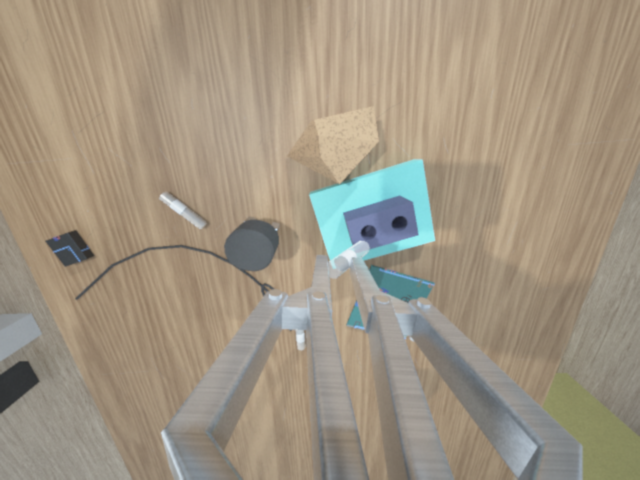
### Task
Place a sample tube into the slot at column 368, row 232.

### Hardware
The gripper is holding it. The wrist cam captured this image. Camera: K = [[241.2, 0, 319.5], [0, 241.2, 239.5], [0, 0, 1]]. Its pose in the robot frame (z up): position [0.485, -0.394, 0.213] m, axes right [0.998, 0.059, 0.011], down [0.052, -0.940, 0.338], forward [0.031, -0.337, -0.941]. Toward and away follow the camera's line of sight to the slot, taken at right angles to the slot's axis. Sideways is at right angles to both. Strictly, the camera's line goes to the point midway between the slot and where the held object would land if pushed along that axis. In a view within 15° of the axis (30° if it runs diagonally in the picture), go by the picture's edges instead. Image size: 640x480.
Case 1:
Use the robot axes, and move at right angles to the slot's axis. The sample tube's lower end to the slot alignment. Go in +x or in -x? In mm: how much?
+x, 8.8 mm
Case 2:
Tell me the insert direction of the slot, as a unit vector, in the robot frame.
[0.00, 0.00, -1.00]
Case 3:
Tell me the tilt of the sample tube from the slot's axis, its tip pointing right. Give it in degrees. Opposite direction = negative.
26
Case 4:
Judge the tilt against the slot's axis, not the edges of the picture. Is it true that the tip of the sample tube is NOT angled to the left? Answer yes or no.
yes
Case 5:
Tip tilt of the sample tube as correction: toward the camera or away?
As correction, the tip should be tilted 20° toward the camera.
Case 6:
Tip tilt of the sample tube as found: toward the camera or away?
As found, the tip is tilted 20° away from the camera.
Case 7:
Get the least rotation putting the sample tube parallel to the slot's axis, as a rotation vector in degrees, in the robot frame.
[0, 32, 0]
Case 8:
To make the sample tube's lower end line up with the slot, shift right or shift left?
right
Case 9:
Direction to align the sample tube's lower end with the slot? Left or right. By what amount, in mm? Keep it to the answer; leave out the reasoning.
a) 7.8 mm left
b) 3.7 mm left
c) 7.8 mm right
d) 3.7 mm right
c
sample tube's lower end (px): [363, 247]
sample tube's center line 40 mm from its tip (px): [332, 269]
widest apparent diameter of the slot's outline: 16 px
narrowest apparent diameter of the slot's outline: 15 px
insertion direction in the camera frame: [-0.01, -0.34, 0.94]
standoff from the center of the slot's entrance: 27.8 mm
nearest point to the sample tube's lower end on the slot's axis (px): [377, 246]
